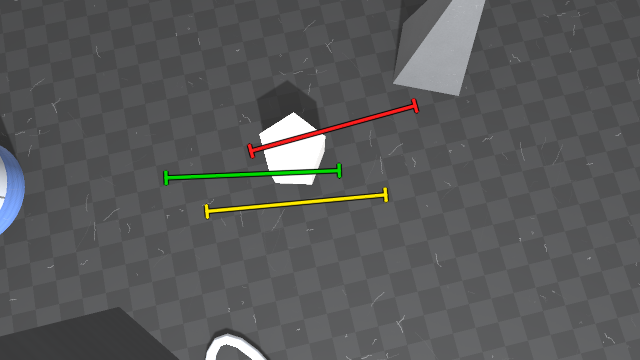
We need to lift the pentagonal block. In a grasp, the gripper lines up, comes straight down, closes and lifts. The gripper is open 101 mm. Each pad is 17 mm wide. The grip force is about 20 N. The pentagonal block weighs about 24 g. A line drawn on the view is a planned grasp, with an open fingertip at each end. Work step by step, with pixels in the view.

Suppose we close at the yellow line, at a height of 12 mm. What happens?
Open fingertips: (206, 211) and (385, 194)
Way in: clear.
Between the pads: nothing. They close 3 mm to the side of it.
Answer: The fingers miss it, and close on air.
